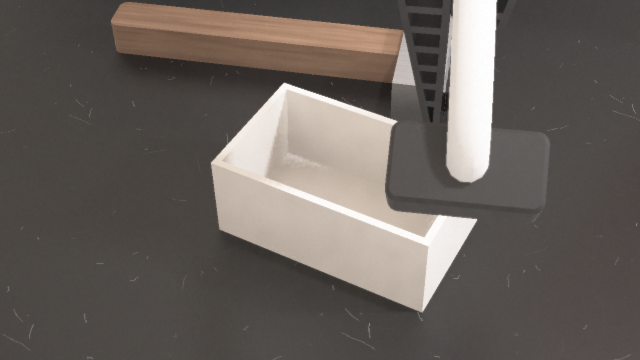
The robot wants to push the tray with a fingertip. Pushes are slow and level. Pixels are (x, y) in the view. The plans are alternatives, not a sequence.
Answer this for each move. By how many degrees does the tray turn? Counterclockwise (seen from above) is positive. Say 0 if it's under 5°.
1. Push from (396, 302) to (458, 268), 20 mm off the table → 18
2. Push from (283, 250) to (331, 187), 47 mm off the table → 0
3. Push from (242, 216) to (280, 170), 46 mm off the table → -15
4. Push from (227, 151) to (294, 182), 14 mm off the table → 0
